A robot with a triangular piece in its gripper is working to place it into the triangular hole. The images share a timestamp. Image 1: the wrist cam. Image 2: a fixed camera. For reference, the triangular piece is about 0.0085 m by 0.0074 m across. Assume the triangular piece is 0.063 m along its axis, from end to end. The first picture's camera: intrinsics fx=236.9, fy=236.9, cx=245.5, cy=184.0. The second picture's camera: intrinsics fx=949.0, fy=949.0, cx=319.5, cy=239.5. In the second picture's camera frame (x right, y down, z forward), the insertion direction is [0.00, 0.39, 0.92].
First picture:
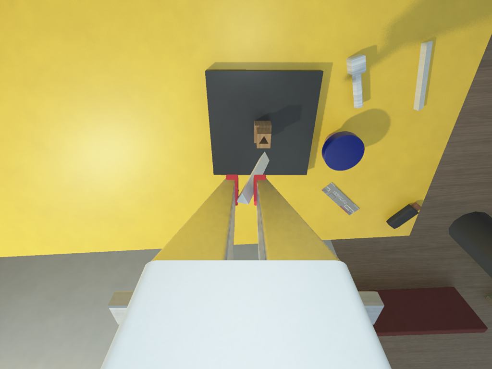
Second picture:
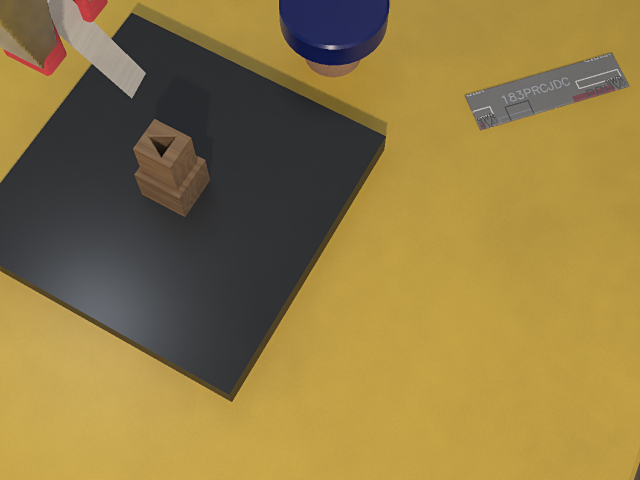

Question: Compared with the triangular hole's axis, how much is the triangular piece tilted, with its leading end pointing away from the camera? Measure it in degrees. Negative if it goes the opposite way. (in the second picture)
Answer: 10
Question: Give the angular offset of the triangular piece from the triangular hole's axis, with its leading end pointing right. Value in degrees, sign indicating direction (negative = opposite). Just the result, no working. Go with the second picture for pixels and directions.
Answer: 13
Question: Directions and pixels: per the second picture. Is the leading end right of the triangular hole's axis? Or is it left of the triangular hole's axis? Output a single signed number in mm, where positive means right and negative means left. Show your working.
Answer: Leading end at (132, 82), triangular hole at (162, 143)
Gap along the axis ≈ 38.3 mm
Pushed straight in, it lands at (153, 145)
Its miss has a component of 8.9 px left
Scale that way ≈ 3.03 px/mm
Offset = 8.9 / 3.03 = 2.9 mm
Answer: -2.9
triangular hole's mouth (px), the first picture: (263, 141)
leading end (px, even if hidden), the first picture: (264, 156)
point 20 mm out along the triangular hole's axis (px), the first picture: (265, 149)
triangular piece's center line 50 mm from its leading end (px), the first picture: (247, 188)
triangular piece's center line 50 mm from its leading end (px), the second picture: (62, 18)
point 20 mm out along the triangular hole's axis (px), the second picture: (152, 112)
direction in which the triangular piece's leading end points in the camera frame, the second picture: [0.15, 0.15, 0.98]
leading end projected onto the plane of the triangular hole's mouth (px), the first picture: (261, 139)
